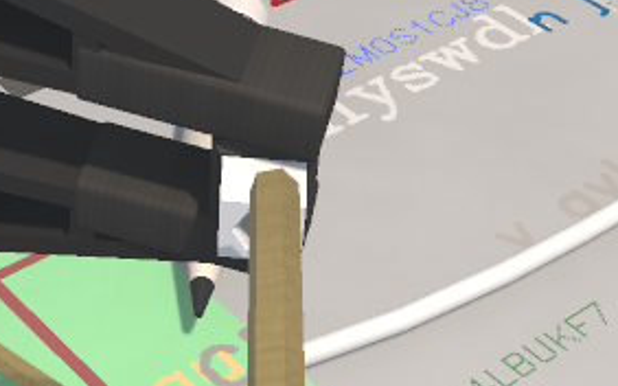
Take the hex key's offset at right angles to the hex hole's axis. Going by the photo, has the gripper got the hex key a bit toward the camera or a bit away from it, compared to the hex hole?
A bit toward the camera, 13 mm.
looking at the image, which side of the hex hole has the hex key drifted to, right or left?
right
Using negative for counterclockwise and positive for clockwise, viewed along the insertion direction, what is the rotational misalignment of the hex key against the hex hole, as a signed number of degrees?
-16.8°
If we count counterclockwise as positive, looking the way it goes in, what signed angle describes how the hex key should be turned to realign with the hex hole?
-16.8°
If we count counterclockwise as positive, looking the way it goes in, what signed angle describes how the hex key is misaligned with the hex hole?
16.8°
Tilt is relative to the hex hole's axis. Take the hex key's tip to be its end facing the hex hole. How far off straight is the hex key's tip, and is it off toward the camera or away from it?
5.6°, away from the camera
